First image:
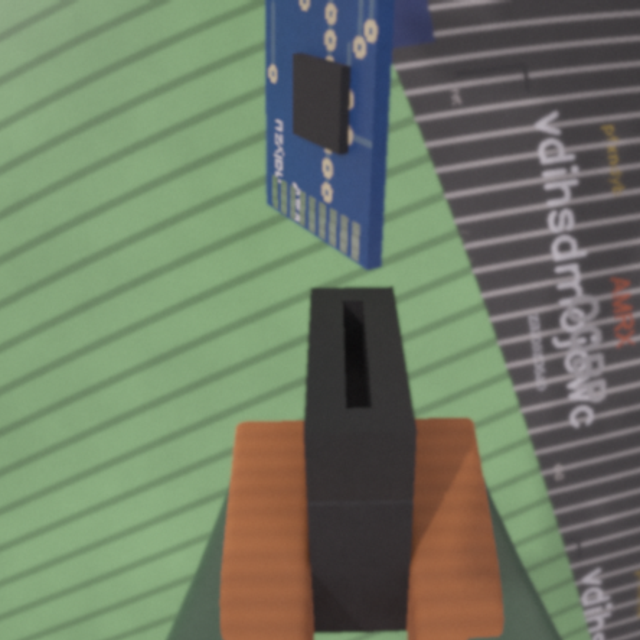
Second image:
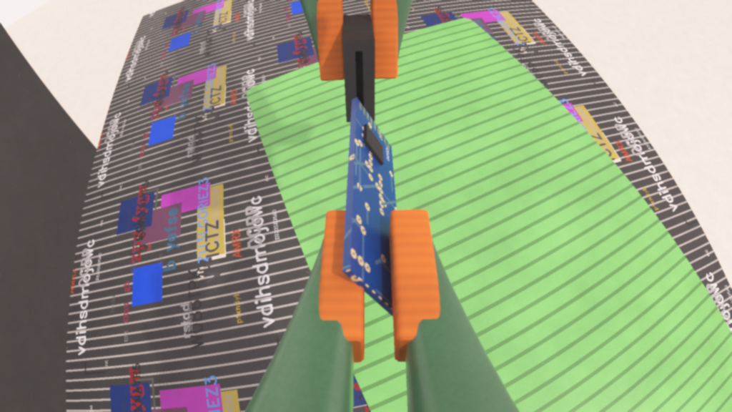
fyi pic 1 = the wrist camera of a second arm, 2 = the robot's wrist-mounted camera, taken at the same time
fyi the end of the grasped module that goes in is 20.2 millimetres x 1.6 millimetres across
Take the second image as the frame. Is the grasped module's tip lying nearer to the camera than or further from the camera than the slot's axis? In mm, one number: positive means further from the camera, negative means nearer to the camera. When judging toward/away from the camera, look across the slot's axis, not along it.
10
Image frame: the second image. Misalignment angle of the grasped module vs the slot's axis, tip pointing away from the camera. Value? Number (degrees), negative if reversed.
1
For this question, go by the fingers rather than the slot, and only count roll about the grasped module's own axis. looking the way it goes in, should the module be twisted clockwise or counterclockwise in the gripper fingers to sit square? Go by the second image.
clockwise
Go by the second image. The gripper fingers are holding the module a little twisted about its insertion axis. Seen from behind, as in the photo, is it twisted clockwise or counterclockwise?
Counterclockwise
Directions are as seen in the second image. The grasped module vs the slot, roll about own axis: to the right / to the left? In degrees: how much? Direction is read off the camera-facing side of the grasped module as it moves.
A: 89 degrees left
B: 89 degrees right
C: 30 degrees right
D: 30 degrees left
D
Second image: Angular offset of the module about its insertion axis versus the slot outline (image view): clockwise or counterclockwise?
counterclockwise
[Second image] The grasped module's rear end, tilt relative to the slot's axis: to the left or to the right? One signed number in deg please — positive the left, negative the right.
2
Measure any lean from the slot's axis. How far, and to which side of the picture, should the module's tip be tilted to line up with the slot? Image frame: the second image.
2° to the left
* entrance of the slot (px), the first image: (355, 347)
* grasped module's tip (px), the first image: (318, 233)
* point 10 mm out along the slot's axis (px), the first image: (354, 247)
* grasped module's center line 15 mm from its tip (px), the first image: (321, 85)
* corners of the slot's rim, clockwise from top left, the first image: (342, 300), (363, 300), (372, 408), (345, 408)
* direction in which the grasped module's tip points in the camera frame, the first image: [-0.02, 0.83, 0.56]
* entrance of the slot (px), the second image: (359, 83)
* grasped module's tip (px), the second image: (372, 123)
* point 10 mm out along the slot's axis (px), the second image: (360, 99)
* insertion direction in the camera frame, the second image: [-0.04, -0.71, 0.70]
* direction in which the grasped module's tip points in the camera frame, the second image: [0.00, -0.70, 0.71]
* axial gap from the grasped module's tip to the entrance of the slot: 8 mm
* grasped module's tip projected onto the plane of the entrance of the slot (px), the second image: (371, 110)
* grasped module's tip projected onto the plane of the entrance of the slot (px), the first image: (320, 304)
